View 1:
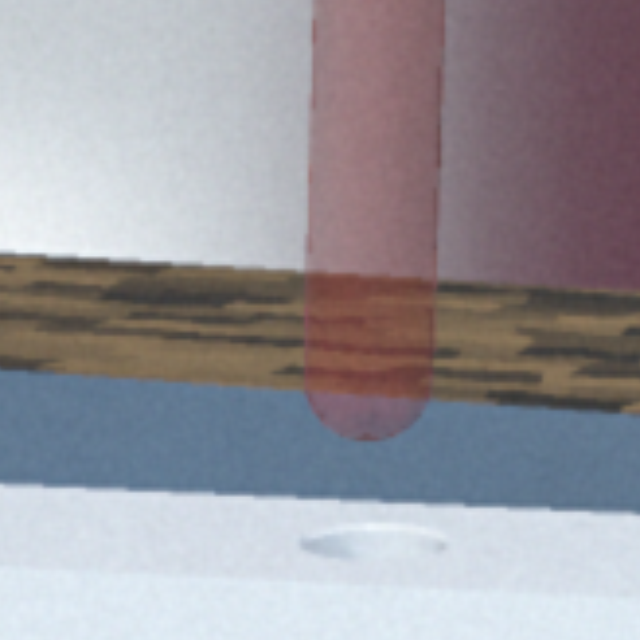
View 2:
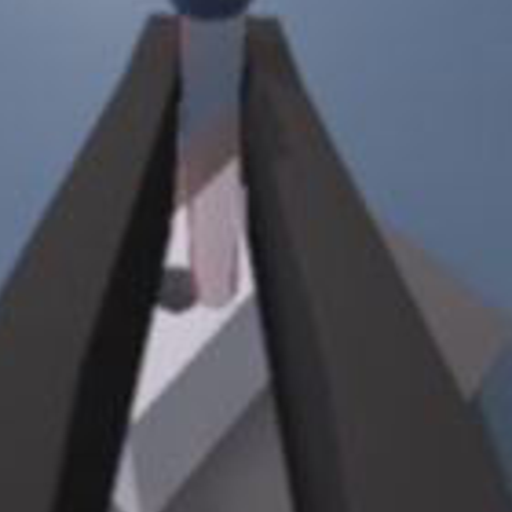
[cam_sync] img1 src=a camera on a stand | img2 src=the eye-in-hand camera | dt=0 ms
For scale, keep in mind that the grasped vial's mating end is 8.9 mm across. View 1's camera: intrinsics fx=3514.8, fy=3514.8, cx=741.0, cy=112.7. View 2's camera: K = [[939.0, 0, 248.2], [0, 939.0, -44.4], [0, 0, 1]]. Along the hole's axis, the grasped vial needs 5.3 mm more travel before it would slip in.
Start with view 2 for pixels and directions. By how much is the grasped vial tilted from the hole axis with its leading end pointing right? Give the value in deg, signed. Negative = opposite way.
+1

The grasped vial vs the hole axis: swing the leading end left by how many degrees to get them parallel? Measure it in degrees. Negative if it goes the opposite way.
+1

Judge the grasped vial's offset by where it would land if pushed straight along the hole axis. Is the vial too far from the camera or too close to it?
Too close to the camera, by 3 mm.

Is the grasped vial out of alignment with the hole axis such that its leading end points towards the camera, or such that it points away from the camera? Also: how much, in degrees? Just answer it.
Away, 1°
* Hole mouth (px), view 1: (375, 541)
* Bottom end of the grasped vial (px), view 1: (366, 438)
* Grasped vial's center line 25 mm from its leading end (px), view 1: (377, 79)
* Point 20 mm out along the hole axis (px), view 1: (376, 246)
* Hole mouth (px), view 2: (177, 289)
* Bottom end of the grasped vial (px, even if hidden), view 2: (214, 293)
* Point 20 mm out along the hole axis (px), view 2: (176, 239)
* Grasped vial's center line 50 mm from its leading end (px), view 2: (212, 152)
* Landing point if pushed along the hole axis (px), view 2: (214, 305)
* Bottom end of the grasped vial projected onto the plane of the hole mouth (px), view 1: (366, 513)
